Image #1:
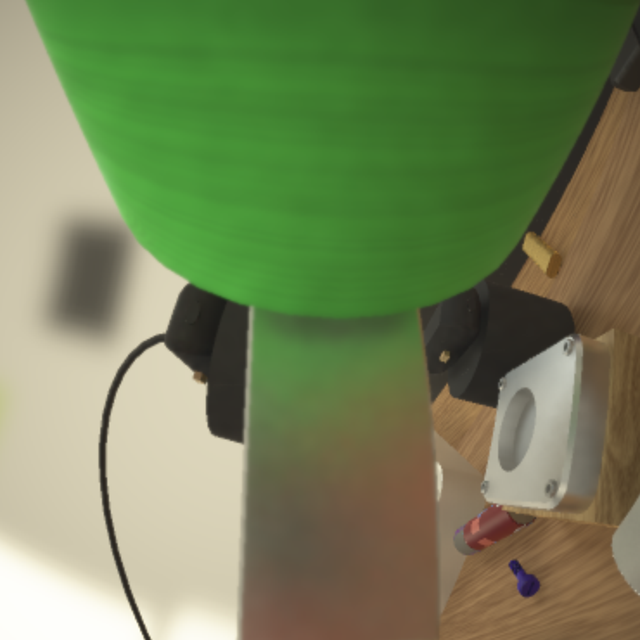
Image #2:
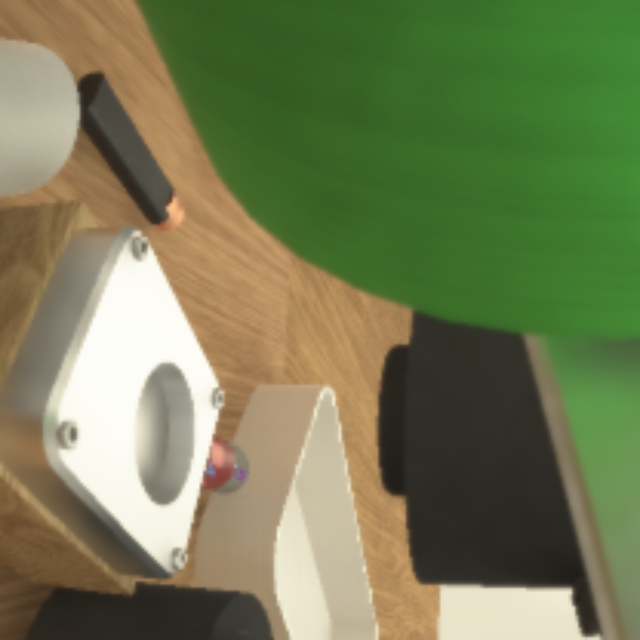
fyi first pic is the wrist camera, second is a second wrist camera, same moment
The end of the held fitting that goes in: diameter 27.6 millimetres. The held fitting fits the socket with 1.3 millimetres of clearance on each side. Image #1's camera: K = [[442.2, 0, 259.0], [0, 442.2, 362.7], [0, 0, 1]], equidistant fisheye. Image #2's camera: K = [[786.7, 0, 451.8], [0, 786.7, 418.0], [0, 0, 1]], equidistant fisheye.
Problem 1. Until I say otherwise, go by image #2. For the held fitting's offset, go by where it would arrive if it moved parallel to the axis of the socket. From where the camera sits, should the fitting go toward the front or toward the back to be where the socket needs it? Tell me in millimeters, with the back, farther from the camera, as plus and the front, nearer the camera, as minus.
+10.2 mm

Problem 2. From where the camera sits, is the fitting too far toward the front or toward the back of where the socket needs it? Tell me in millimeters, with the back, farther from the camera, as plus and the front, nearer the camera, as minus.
-10.2 mm

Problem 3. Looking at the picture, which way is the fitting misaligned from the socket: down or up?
Up

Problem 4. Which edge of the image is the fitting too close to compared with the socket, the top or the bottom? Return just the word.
top

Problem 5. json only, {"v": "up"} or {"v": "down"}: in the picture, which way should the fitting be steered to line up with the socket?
{"v": "down"}
